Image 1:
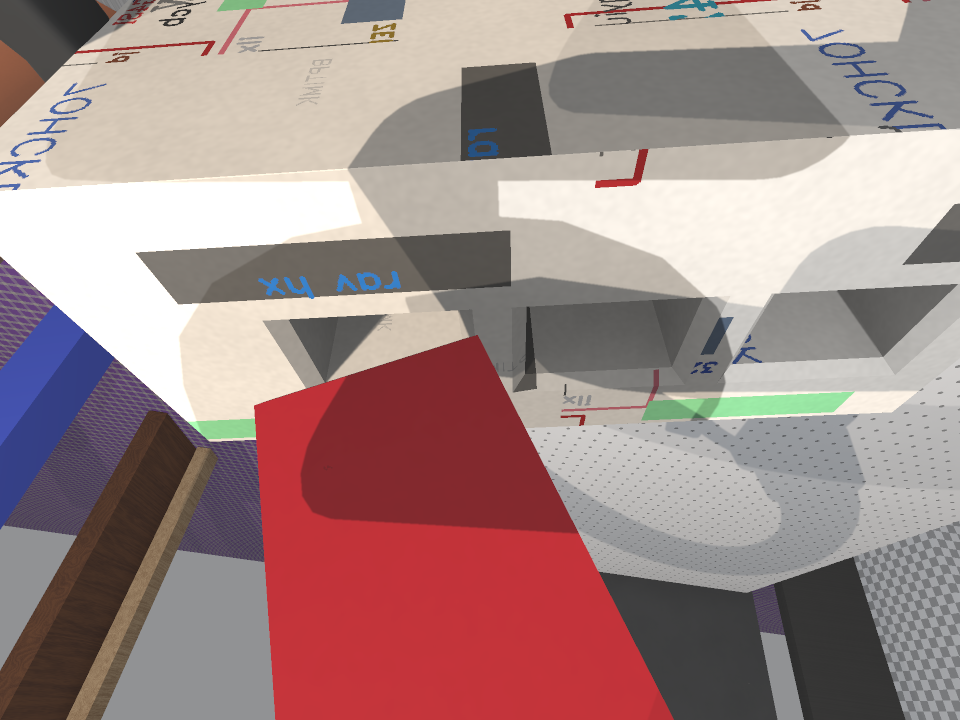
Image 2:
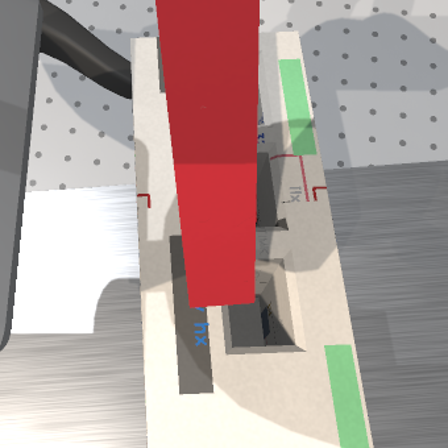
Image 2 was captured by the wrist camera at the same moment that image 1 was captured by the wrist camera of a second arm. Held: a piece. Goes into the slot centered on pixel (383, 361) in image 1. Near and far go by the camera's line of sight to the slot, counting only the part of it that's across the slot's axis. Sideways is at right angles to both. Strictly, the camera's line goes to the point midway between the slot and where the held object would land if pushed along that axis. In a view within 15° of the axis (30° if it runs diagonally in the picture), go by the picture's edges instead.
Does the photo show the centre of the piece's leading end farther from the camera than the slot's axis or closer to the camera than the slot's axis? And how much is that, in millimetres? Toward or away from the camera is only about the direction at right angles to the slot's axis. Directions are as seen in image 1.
Closer, 9 mm
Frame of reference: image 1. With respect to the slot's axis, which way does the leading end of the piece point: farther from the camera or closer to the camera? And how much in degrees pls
Farther, 11°
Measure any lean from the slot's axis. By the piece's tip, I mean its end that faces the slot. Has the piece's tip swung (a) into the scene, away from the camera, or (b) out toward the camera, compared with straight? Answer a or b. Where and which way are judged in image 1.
a
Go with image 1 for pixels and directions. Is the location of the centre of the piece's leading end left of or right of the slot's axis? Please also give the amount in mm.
Right, 1 mm
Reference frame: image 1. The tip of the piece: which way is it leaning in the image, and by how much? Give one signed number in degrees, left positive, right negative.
17°
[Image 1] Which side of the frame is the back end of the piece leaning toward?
Right
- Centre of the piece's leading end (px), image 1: (385, 406)
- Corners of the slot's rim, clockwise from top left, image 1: (284, 330), (457, 320), (467, 387), (323, 394)
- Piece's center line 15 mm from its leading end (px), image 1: (444, 610)
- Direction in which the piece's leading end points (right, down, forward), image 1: [-0.34, -0.70, 0.63]
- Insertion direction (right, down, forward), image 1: [-0.02, -0.82, 0.58]
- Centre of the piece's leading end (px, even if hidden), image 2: (217, 269)
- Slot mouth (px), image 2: (259, 299)
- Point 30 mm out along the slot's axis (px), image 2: (293, 247)
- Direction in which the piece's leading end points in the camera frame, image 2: [0.12, 0.70, 0.70]
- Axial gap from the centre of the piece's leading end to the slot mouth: 10 mm
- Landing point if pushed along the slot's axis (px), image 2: (211, 285)
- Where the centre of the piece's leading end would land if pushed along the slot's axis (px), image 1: (396, 303)
